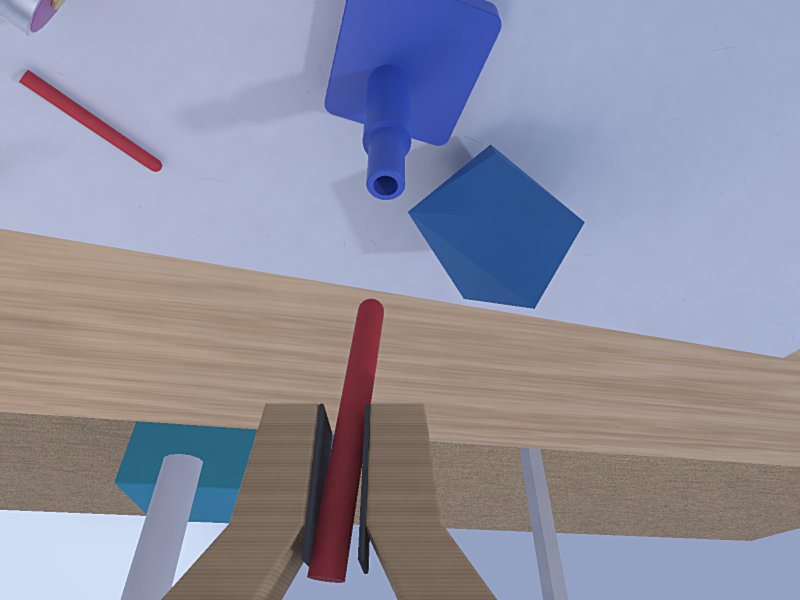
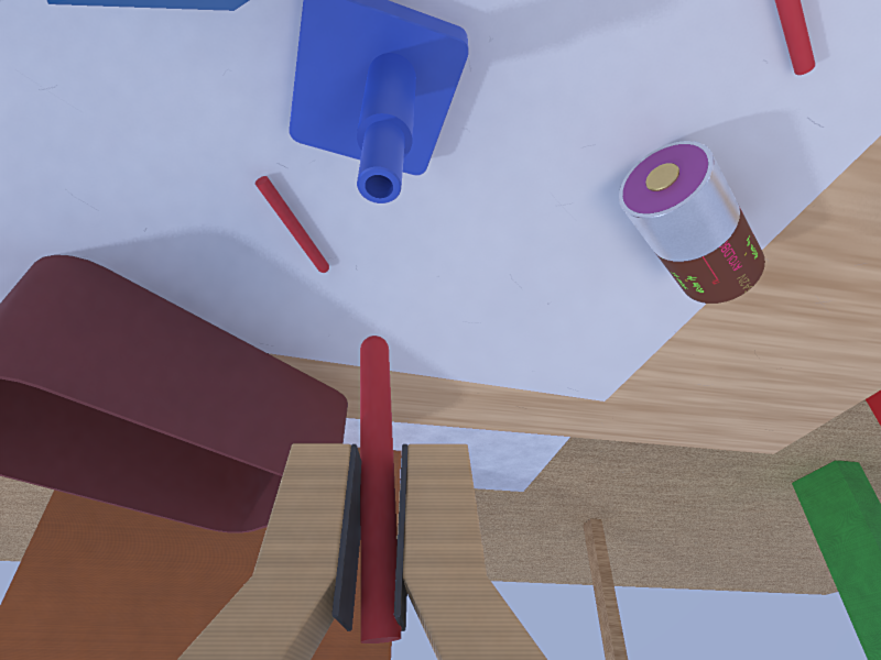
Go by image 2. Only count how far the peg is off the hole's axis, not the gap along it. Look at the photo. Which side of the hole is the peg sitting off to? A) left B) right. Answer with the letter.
B
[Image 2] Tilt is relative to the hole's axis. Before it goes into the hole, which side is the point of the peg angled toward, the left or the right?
It's angled toward the left.
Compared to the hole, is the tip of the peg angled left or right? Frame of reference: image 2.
Left.
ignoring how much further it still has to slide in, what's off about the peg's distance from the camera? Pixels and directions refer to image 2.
it's too far
